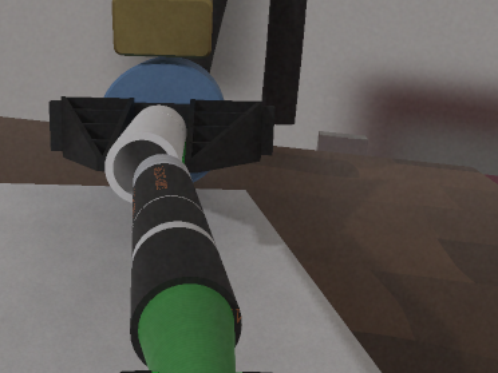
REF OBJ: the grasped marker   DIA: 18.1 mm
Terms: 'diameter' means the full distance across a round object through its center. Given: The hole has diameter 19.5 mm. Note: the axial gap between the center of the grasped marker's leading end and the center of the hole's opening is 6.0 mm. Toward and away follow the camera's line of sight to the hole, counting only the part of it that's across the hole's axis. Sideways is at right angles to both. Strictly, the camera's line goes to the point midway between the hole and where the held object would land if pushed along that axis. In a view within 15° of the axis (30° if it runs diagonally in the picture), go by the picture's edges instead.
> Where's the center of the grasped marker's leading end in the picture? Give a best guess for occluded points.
(161, 180)
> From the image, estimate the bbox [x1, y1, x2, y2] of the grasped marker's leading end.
[136, 156, 186, 204]
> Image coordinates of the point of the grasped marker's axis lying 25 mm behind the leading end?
(166, 206)
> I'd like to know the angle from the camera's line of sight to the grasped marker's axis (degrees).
16
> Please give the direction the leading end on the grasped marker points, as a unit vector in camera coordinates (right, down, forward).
[-0.15, -0.21, 0.97]
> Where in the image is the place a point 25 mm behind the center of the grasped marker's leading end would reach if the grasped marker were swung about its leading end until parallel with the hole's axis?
(154, 206)
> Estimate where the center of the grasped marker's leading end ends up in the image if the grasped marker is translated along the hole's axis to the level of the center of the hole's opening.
(163, 175)
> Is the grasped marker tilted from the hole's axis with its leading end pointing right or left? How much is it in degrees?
7 deg left
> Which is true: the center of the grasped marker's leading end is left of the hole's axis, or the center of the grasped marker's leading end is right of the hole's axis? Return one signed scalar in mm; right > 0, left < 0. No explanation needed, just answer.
+7
